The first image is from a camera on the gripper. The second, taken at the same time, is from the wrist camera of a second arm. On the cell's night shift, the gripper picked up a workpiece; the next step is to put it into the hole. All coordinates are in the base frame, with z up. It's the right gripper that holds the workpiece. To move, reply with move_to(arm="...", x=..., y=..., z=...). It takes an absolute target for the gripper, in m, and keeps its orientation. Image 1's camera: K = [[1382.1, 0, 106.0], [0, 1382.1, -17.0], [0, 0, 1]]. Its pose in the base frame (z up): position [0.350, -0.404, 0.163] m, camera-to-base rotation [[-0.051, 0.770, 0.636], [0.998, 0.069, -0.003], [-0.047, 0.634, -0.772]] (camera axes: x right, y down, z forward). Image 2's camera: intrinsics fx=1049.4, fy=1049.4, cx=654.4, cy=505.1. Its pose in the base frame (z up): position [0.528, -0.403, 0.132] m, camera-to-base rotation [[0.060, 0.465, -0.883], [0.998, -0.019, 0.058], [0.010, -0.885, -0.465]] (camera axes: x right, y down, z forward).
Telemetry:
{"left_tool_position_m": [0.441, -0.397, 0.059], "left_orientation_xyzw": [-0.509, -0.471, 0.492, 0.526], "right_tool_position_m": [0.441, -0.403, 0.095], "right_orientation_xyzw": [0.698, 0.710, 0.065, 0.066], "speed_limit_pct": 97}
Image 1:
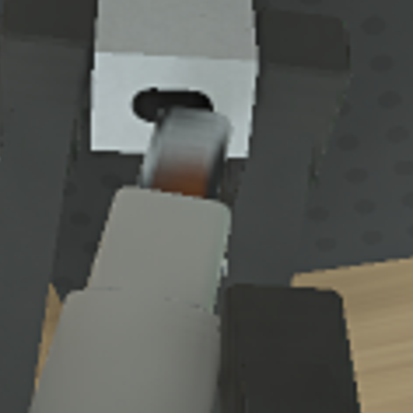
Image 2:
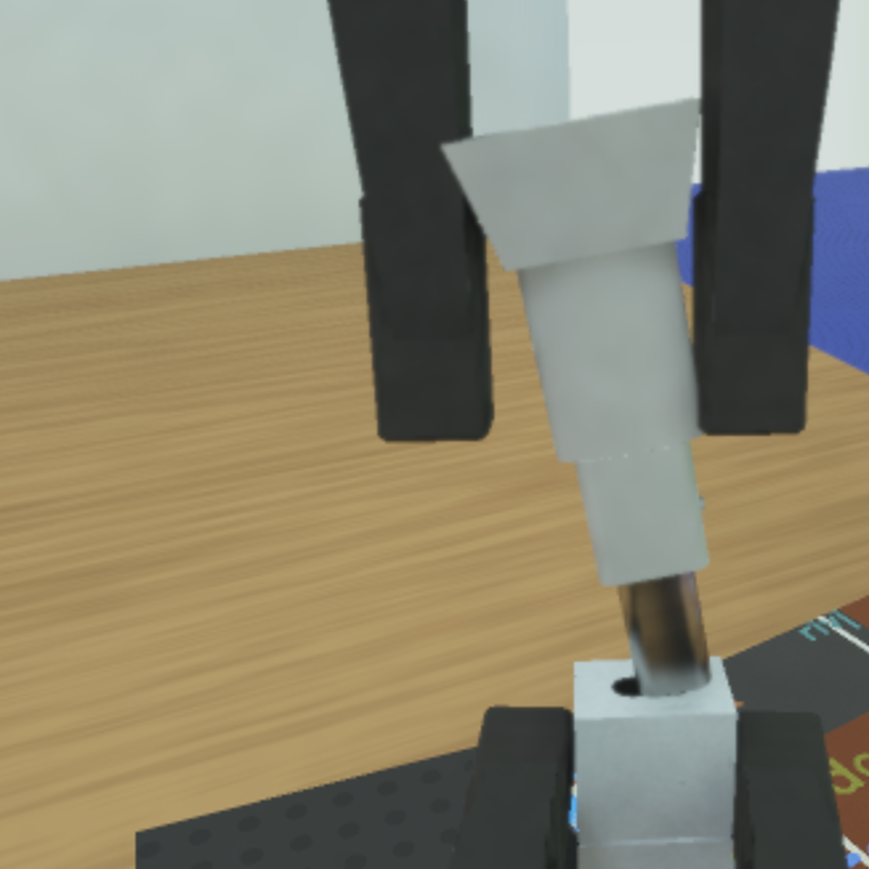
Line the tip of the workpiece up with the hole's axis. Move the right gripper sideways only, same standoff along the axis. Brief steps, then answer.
Now at [0.441, -0.403, 0.095]
Move by [-0.001, -0.002, 0.000]
x: 0.441 - 0.001 = 0.440
y: -0.403 - 0.002 = -0.405
z: 0.095 + 0.000 = 0.095
Final answer: move_to(arm="right", x=0.440, y=-0.405, z=0.095)

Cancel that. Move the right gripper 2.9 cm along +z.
move_to(arm="right", x=0.441, y=-0.403, z=0.124)
